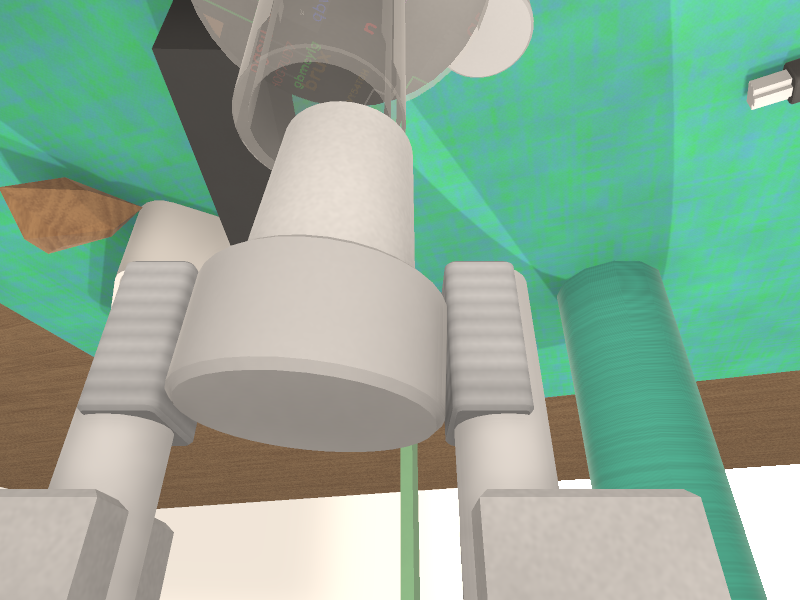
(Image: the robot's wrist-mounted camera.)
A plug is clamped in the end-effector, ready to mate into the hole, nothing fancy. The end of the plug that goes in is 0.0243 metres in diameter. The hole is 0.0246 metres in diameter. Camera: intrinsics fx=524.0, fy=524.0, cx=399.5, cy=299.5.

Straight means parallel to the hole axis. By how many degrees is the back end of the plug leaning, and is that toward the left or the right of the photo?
3°, toward the left.
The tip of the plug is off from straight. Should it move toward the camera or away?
away
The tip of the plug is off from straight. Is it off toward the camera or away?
toward
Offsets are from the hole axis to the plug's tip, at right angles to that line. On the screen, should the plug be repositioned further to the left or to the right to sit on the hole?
It should be repositioned further to the left.
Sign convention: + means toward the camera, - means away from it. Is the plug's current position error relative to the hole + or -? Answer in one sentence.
The error is +.
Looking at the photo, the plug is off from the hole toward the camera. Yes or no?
Yes
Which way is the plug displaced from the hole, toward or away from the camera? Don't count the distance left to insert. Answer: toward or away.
toward
